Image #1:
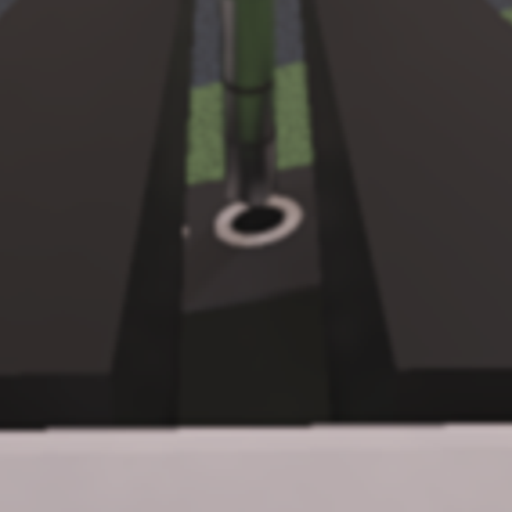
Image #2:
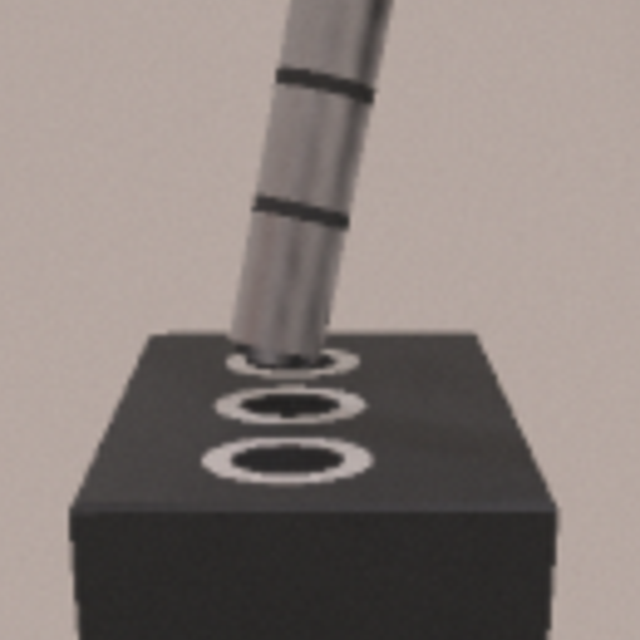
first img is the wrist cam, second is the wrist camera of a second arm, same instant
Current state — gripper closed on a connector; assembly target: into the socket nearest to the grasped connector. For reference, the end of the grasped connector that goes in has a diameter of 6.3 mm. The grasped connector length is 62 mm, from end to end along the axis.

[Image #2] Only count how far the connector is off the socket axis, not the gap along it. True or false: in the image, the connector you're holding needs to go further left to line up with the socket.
False
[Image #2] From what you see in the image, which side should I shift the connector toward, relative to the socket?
The right
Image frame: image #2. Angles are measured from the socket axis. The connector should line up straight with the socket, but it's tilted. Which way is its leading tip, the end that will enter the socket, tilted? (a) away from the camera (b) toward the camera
b
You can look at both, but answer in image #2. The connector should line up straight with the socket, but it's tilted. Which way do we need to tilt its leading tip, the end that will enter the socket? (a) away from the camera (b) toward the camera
a
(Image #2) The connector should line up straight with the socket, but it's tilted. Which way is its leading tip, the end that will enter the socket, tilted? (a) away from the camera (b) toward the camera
b
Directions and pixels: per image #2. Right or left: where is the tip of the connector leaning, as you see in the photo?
left
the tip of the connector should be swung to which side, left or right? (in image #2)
right
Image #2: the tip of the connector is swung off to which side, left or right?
left
